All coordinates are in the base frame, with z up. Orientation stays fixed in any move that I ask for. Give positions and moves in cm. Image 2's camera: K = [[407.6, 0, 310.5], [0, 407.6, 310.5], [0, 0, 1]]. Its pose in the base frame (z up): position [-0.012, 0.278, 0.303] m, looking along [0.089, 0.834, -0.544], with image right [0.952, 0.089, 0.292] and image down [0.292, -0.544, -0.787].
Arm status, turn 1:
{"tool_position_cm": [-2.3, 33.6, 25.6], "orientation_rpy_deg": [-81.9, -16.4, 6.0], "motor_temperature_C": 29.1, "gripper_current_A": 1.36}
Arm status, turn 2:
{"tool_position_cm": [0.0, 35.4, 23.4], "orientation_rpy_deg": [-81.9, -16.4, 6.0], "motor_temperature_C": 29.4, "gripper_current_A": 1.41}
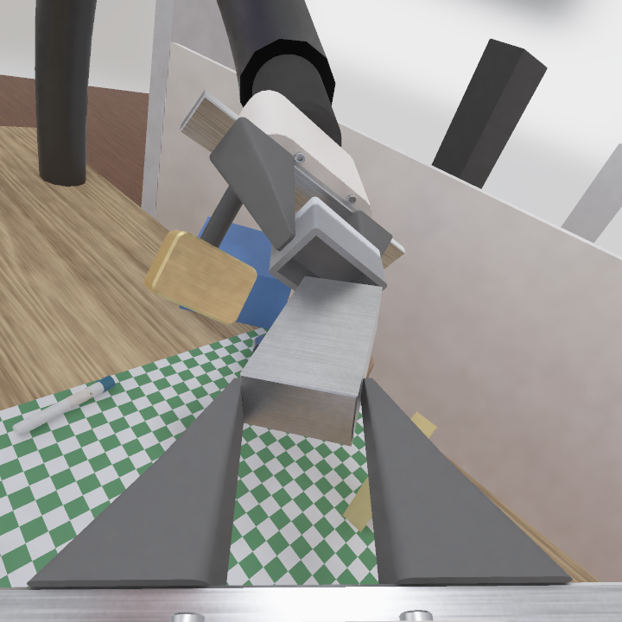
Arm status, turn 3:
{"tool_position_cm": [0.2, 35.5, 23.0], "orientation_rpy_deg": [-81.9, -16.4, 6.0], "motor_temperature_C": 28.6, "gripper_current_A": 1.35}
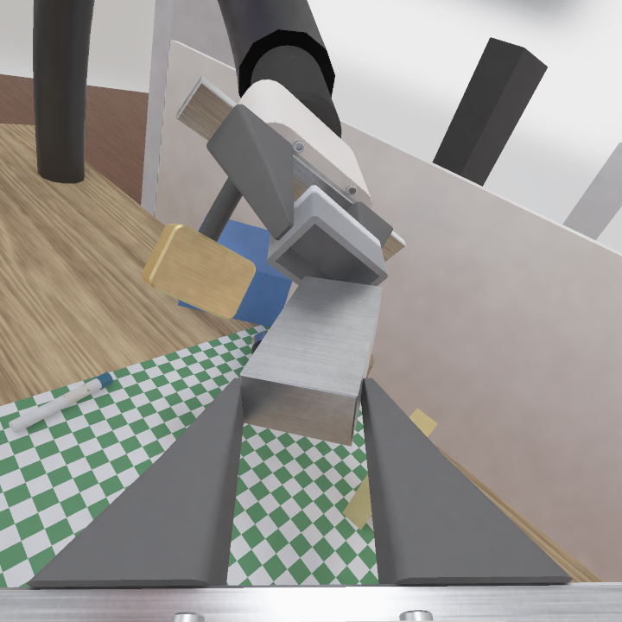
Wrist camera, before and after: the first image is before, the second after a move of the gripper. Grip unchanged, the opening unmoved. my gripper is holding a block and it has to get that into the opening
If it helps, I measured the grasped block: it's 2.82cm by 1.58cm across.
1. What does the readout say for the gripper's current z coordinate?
23.0

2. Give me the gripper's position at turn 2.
[0.0, 35.4, 23.4]

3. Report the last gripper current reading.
1.35 A
